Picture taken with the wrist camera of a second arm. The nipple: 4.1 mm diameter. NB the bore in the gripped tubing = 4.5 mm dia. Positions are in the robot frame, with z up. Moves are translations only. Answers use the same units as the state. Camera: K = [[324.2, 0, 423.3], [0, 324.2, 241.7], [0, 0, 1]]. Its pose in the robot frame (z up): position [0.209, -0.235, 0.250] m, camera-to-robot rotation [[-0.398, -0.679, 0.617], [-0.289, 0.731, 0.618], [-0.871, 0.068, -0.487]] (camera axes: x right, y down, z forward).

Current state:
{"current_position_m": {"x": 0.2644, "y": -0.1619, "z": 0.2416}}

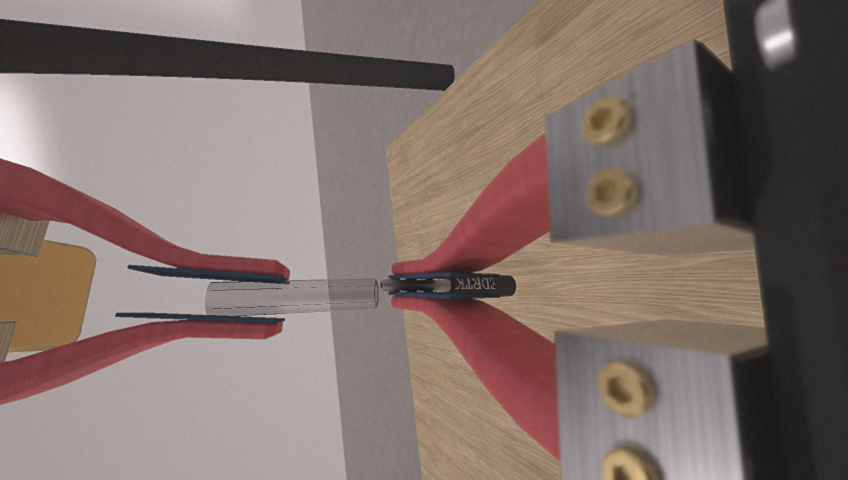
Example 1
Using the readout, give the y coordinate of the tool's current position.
-0.1619 m

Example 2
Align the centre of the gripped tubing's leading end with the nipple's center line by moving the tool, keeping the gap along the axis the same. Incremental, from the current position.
{"x": 0.0037, "y": 0.0007, "z": -0.0004}
